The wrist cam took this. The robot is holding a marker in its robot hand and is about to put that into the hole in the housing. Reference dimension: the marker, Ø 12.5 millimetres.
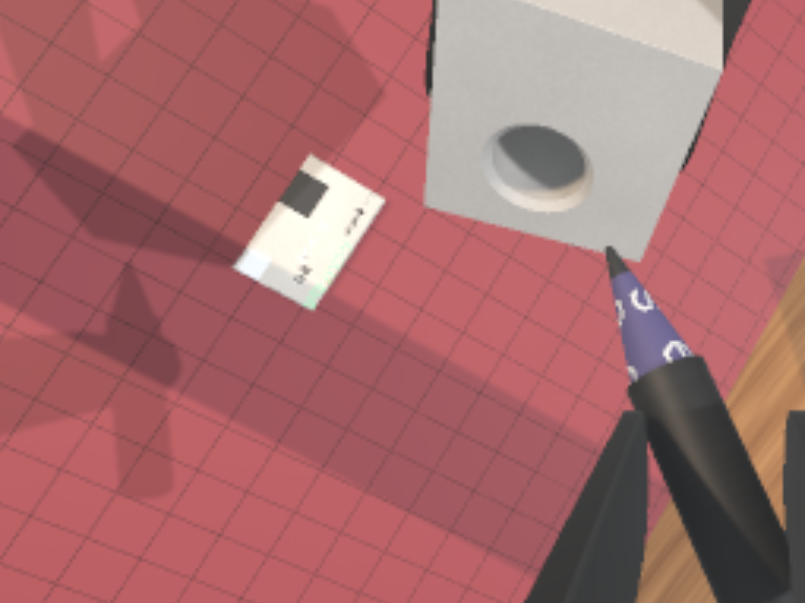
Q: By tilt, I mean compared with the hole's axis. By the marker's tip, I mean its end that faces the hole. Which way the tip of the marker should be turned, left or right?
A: It should be turned to the right.
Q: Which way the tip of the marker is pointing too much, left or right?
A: It points too much to the left.
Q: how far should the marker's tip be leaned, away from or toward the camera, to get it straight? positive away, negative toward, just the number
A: +13°
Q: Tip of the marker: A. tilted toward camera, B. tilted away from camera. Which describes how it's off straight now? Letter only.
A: A
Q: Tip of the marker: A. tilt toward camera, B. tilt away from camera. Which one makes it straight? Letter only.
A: B
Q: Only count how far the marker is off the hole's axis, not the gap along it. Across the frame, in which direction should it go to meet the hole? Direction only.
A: left
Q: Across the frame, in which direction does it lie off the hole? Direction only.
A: right
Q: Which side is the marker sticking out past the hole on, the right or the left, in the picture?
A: right
